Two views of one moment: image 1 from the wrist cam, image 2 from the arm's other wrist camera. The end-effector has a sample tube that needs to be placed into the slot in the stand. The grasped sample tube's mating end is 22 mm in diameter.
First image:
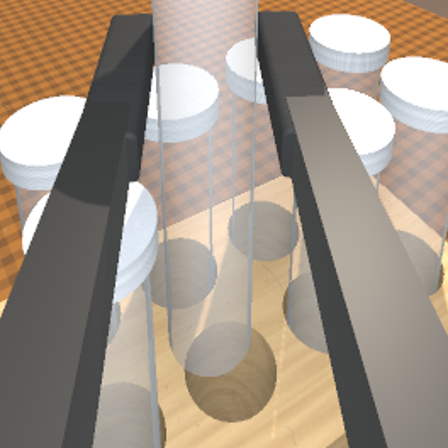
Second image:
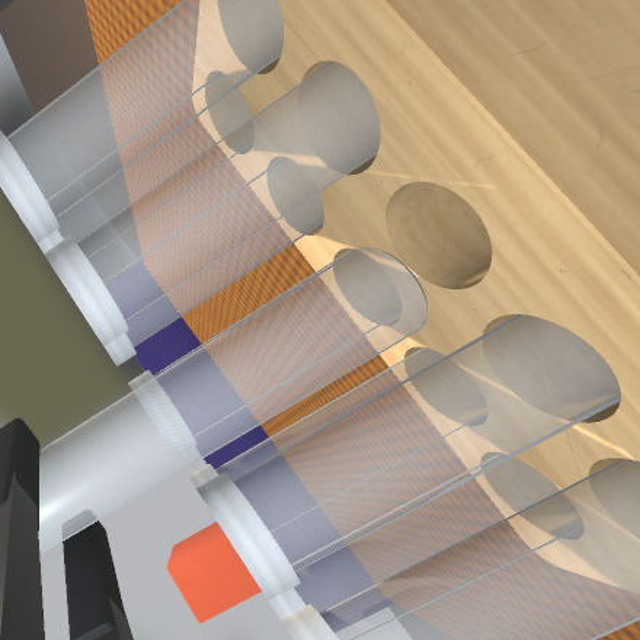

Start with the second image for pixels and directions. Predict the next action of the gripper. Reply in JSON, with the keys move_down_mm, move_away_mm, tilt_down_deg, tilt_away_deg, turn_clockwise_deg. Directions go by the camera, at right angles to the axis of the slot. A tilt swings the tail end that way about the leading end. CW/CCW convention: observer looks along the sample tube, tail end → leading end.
{"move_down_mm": -4.1, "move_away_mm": -4.1, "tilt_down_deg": 0, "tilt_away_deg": 0, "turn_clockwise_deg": 0}
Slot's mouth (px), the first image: [230, 367]
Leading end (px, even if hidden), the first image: [209, 334]
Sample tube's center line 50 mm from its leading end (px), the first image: [207, 186]
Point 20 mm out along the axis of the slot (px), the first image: [230, 315]
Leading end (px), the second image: [388, 288]
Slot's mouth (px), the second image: [433, 237]
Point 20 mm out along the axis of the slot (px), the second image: [343, 293]
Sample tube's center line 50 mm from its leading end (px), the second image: [188, 411]
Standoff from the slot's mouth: 10.4 mm
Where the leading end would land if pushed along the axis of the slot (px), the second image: [434, 260]
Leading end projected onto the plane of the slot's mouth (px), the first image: [210, 360]
